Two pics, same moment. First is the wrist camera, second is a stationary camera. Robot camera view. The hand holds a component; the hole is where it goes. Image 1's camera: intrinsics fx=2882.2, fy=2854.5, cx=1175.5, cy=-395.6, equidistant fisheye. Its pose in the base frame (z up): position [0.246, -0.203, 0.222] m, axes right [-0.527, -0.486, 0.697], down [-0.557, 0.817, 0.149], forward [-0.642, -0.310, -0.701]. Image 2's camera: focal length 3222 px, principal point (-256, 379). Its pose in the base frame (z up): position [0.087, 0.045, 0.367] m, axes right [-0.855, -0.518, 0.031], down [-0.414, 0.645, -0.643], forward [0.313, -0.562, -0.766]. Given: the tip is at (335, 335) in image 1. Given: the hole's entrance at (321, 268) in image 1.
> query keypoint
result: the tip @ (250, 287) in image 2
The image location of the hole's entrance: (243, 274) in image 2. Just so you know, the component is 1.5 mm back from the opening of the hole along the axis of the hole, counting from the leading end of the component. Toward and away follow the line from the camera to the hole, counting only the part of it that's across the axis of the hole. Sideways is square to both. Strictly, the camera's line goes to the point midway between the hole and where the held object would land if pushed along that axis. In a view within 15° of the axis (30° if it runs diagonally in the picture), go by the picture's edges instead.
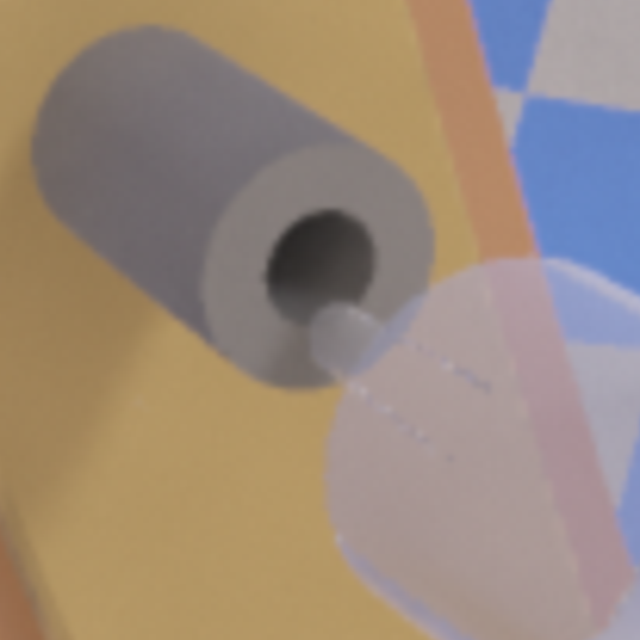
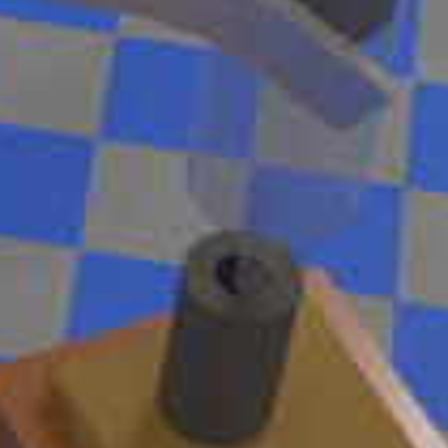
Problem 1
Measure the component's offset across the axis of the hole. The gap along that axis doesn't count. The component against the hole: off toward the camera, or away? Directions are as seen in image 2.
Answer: toward the camera
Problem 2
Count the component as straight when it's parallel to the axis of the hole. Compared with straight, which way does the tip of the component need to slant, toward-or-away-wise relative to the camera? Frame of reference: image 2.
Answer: Away from the camera
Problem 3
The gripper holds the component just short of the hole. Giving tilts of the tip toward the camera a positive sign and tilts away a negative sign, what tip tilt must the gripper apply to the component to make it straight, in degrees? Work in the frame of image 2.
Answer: -2°
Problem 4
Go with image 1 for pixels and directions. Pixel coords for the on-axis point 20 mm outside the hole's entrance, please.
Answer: (523, 408)
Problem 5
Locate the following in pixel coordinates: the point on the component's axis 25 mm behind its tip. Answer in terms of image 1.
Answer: (599, 507)
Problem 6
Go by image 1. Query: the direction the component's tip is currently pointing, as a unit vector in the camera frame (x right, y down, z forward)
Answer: [-0.70, -0.12, 0.71]
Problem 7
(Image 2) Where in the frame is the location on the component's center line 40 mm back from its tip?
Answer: (305, 20)
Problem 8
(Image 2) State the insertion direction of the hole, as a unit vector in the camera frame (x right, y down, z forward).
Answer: [-0.03, 0.64, 0.77]
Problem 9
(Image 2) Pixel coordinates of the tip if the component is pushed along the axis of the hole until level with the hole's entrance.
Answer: (248, 295)
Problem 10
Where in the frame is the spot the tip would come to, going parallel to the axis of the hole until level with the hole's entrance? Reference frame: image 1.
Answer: (322, 325)
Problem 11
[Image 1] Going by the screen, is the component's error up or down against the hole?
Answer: The error is down on the screen.
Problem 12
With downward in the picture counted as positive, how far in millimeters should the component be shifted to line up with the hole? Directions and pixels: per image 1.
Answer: -2 mm
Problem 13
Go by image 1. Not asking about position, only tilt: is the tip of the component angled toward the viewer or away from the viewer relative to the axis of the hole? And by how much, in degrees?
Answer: Away, 1°
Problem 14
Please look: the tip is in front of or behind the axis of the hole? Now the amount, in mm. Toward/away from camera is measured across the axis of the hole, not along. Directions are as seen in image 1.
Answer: Behind, 2 mm
